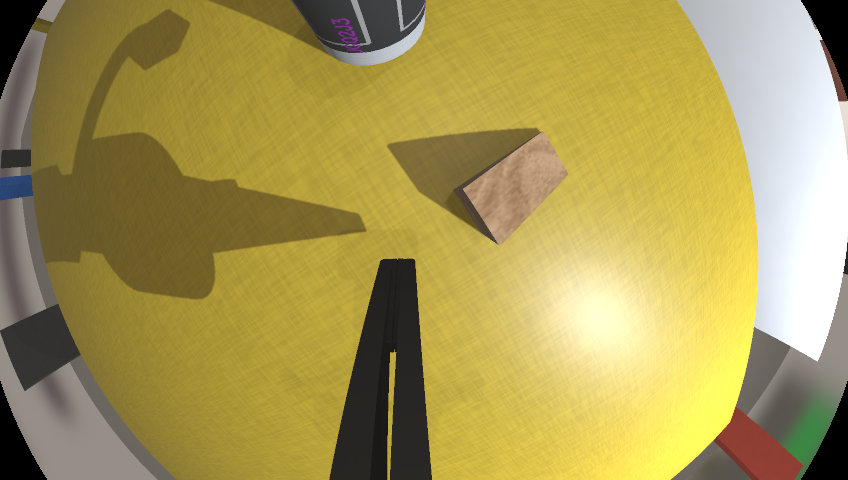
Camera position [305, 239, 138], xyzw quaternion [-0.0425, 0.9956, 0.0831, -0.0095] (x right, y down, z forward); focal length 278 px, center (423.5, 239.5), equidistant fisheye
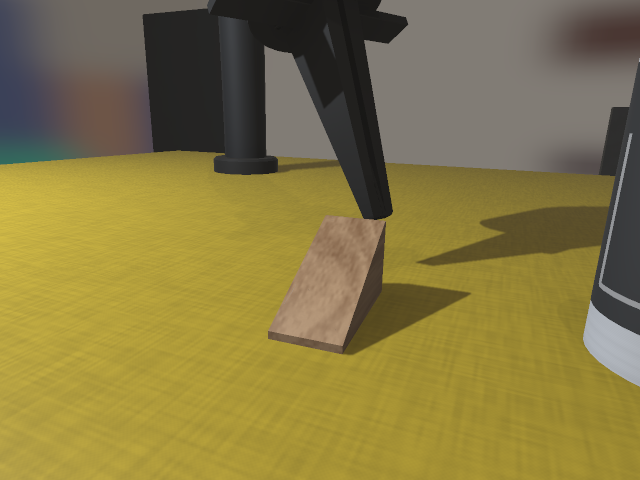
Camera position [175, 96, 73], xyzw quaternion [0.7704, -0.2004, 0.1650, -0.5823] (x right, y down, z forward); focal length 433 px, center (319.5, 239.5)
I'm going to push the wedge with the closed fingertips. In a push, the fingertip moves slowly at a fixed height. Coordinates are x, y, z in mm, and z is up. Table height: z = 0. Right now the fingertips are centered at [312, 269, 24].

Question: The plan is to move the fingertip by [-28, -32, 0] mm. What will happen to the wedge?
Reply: It slides, and turns clockwise by about 10° (seen from above).

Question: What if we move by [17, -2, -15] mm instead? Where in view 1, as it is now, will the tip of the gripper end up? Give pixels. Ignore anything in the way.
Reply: [367, 249]

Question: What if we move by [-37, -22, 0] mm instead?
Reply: [490, 220]
